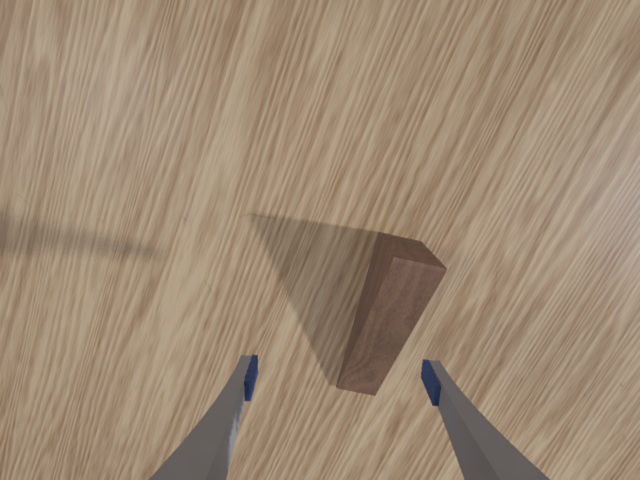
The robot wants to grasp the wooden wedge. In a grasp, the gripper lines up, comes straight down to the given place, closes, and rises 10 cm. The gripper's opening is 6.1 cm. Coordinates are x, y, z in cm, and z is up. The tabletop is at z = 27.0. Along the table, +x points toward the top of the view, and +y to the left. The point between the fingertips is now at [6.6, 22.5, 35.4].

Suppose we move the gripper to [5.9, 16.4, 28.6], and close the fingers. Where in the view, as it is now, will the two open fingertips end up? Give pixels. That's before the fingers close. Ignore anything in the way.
[389, 305] and [500, 308]

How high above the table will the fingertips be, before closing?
1.6 cm

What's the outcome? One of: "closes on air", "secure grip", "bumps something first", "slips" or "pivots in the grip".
bumps something first

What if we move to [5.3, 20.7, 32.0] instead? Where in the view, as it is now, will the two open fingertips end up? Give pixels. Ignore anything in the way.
[309, 347] and [439, 351]

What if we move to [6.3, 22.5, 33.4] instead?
[265, 343] and [408, 347]
